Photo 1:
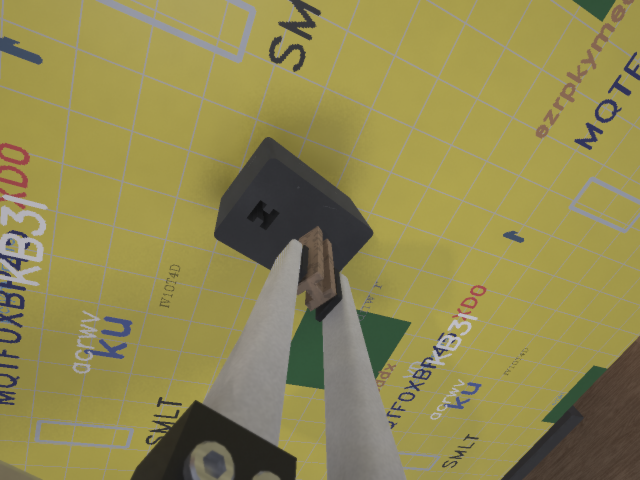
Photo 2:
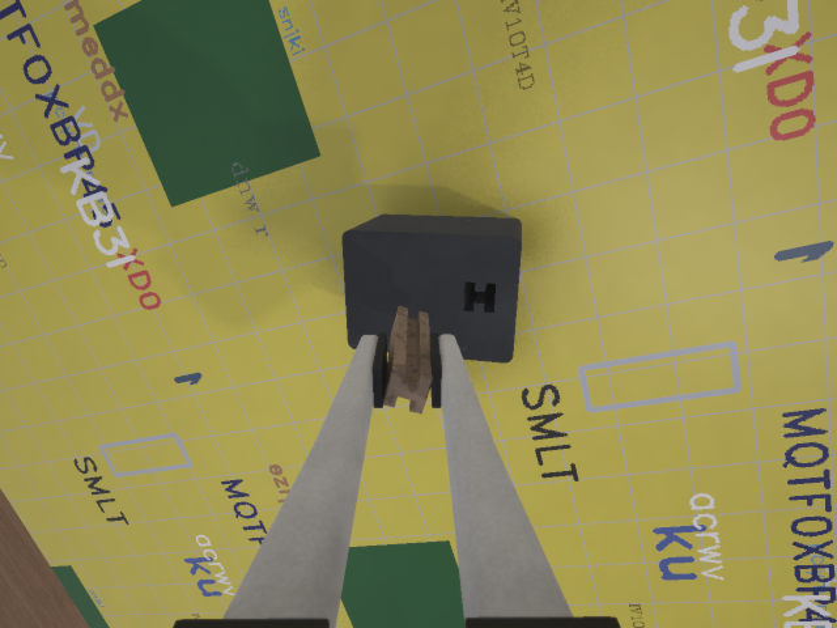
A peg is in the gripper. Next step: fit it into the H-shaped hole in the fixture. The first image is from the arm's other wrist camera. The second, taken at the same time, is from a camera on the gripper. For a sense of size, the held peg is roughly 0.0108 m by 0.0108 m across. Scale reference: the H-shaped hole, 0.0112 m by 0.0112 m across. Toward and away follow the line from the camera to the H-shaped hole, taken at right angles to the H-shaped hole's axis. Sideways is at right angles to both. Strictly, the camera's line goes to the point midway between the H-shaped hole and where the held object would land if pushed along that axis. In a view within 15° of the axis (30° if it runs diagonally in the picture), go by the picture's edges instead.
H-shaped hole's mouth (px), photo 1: [263, 215]
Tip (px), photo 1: [315, 241]
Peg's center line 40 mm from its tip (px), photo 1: [314, 279]
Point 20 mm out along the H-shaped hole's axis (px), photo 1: [264, 234]
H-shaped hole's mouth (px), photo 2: [479, 297]
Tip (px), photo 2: [409, 323]
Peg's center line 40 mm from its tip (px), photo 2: [407, 375]
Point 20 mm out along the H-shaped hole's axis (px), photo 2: [474, 315]
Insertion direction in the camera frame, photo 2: [0.21, -0.33, 0.92]
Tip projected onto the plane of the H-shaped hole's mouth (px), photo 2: [416, 311]
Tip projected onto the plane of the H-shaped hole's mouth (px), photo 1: [311, 229]
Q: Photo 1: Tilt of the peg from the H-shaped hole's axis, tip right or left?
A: Right
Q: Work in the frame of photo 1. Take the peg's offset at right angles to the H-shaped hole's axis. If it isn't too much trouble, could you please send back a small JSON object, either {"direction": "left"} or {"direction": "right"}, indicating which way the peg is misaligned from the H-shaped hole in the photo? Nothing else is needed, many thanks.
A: {"direction": "right"}
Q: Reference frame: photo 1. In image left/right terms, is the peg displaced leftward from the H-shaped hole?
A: No
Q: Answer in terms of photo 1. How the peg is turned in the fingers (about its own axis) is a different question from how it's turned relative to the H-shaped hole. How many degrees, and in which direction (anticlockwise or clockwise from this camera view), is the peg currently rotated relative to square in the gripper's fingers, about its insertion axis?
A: 16°, clockwise
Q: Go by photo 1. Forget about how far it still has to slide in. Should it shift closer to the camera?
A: Yes
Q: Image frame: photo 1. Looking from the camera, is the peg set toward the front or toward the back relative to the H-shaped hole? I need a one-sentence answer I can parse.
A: It is set toward the back.
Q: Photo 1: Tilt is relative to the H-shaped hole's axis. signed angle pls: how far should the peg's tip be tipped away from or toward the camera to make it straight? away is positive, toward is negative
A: -9°
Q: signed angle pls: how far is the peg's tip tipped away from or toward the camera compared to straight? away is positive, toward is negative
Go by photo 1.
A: +9°
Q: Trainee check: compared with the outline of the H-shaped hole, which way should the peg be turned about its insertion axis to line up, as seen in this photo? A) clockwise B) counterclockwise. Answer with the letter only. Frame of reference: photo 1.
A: B
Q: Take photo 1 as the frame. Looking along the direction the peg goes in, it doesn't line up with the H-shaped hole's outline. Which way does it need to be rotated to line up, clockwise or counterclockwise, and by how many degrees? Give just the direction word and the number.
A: counterclockwise 16
